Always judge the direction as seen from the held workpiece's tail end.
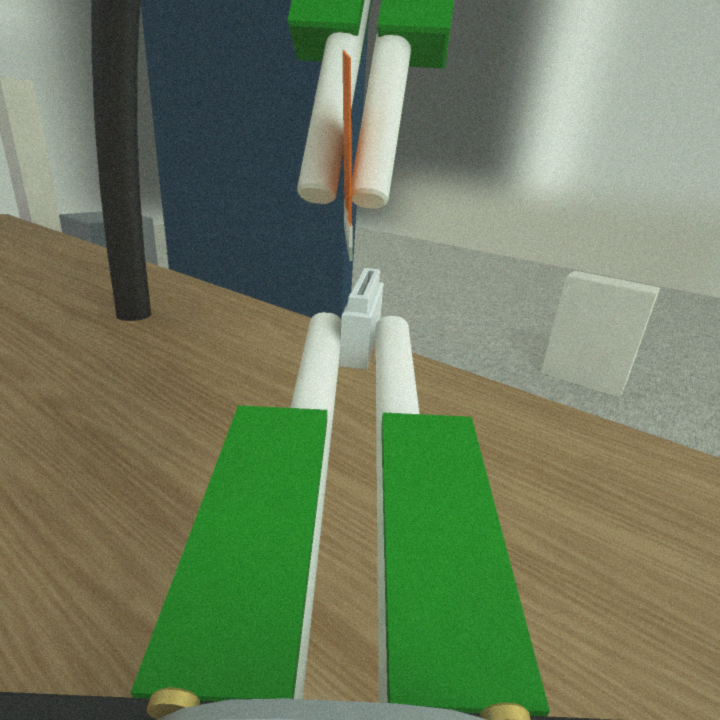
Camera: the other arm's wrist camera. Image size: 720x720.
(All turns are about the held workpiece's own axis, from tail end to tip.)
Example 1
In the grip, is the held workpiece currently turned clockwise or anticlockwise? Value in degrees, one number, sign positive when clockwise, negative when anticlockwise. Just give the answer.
-14
